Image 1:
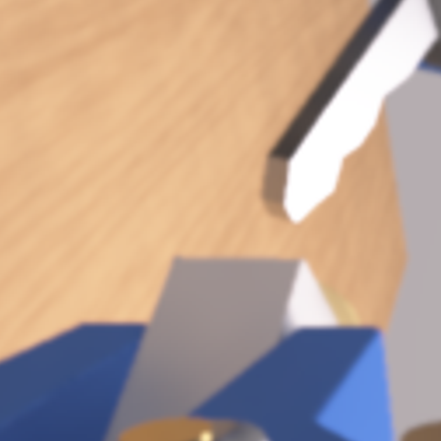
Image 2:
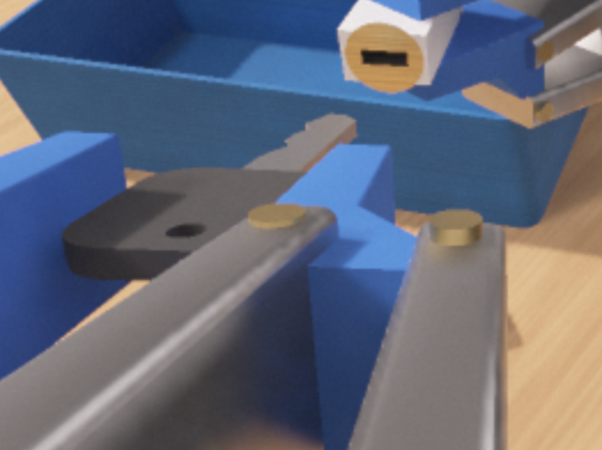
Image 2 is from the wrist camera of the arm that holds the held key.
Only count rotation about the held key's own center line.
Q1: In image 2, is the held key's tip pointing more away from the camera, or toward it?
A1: away
